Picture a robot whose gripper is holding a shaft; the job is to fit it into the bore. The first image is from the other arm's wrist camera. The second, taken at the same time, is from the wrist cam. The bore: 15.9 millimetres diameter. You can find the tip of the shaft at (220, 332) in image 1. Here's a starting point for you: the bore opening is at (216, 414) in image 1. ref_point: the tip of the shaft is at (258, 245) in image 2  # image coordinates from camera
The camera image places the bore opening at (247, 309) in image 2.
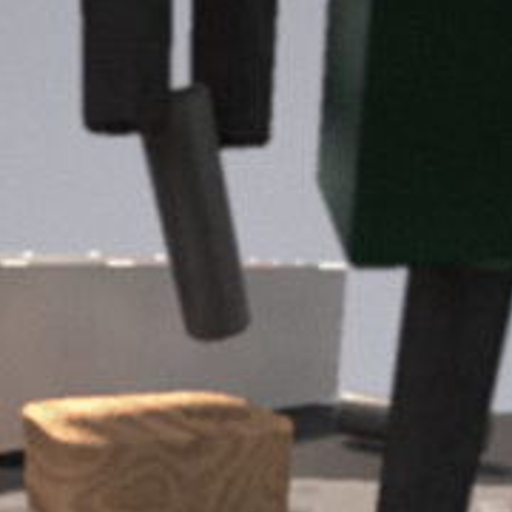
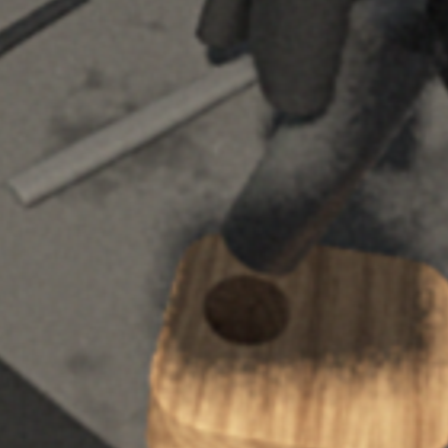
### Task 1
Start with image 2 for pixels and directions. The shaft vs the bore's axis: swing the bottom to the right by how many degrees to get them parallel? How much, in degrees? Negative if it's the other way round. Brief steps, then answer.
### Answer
Bottom at (258, 245)
30 mm back along its center line: (344, 118)
If it were straight, that would be at (283, 110)
The difference has a component of 62.1 px to the right
At about 6.97 px/mm, that's 62.1 / 6.97 = 8.9 mm
Its tail end leans asin(8.9 / 30) = 17° that way, so its bottom points to the left
Final answer: 17
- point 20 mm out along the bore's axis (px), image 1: (219, 323)
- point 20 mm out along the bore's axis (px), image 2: (261, 239)
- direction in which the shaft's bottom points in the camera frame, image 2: [-0.30, 0.75, 0.59]
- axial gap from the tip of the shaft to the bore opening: 18.2 mm
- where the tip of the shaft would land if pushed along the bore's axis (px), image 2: (245, 308)
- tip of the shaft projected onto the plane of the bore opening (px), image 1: (217, 414)
